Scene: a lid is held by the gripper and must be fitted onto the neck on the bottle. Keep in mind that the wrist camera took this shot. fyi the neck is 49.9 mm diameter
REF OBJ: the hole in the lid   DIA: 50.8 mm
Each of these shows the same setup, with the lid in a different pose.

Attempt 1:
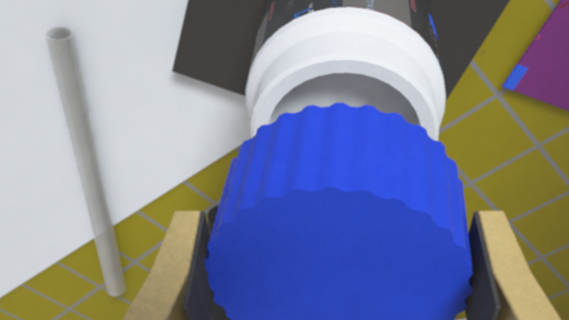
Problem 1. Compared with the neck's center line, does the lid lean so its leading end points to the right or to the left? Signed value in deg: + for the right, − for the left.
2.3
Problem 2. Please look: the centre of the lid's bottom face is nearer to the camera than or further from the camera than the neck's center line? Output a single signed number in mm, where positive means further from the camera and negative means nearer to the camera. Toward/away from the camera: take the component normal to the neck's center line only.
-3.1
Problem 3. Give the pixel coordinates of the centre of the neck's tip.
[344, 140]
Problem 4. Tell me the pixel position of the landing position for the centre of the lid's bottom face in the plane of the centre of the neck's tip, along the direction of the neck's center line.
[345, 131]

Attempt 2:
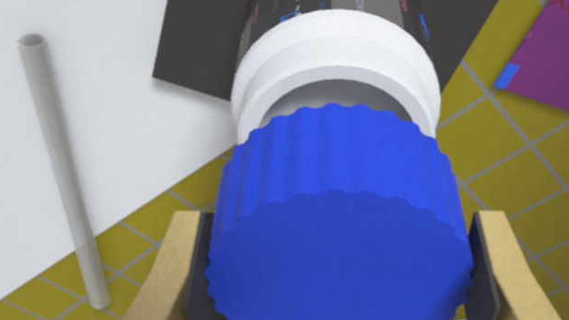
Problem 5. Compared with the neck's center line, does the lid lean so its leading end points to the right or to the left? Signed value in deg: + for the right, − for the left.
0.0
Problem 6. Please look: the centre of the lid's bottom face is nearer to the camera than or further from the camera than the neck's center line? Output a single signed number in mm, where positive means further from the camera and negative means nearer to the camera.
0.0
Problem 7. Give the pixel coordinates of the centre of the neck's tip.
[336, 149]
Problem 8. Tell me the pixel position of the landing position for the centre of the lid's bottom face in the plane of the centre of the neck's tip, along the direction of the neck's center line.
[336, 149]

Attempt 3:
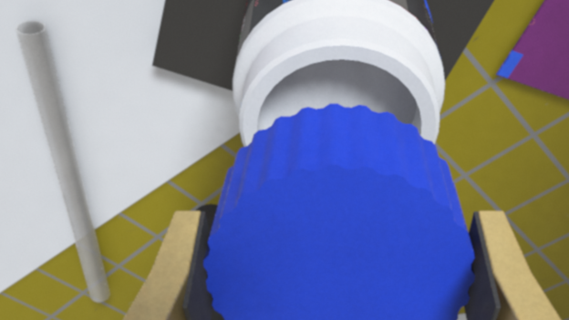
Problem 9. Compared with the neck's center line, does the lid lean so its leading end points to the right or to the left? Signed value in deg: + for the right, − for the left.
0.6
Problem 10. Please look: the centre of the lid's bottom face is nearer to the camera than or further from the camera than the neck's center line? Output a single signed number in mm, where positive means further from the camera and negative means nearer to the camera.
6.7
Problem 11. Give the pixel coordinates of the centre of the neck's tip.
[339, 132]
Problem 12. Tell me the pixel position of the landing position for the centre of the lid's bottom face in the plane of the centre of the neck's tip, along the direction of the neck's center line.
[337, 153]

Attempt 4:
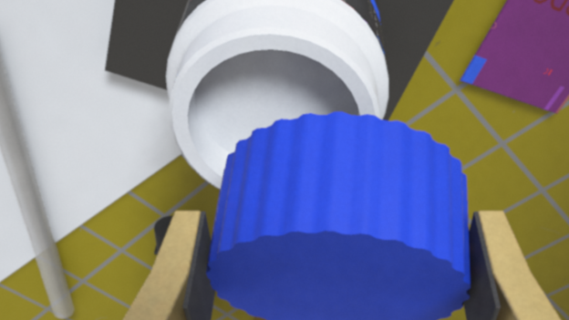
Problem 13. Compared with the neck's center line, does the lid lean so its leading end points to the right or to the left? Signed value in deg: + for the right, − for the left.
3.5
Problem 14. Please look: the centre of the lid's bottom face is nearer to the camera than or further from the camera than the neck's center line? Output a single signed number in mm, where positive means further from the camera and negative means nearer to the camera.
5.1
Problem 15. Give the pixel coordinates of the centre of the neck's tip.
[274, 129]
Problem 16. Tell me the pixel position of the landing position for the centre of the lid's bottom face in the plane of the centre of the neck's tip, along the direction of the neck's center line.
[342, 149]

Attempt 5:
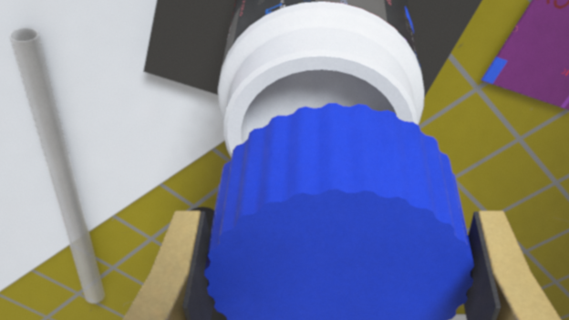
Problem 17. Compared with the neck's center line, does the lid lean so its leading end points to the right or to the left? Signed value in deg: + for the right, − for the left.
0.0
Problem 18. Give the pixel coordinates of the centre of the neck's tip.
[320, 139]
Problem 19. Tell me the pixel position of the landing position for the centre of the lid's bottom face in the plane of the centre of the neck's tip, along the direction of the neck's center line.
[336, 139]

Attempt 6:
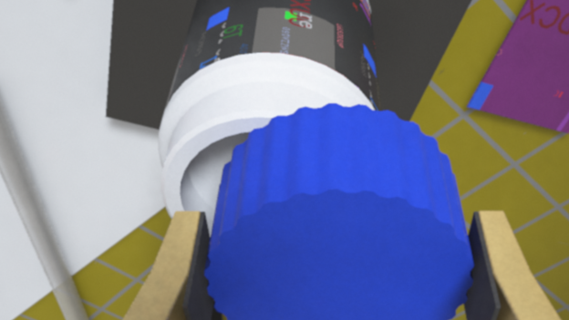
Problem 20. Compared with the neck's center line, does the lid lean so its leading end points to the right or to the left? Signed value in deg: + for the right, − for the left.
0.0
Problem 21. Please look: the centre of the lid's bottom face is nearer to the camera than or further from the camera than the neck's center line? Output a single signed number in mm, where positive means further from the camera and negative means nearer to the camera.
-1.1
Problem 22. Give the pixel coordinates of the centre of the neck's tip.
[269, 201]
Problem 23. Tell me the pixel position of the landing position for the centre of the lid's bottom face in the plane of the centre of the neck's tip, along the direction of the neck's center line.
[337, 200]

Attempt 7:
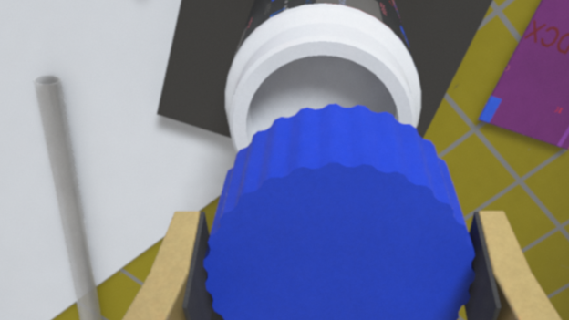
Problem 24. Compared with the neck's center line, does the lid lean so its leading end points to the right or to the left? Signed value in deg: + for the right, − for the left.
0.1
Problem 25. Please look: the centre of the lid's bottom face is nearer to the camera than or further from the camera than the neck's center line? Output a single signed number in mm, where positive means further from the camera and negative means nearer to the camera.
6.7
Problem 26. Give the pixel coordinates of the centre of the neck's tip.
[322, 130]
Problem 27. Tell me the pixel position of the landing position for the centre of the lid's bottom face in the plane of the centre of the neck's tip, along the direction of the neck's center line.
[336, 152]

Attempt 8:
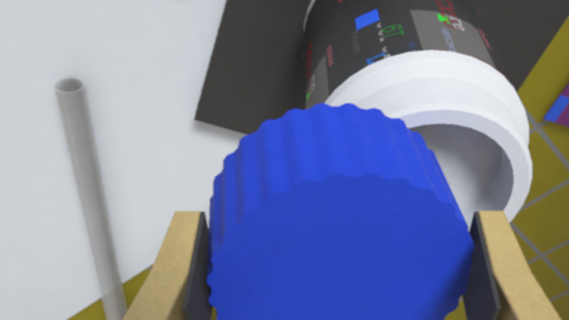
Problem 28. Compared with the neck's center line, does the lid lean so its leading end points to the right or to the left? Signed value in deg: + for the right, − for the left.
-5.0
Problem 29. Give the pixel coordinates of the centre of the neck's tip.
[427, 195]
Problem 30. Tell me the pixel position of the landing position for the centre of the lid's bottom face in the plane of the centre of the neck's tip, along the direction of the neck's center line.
[327, 198]
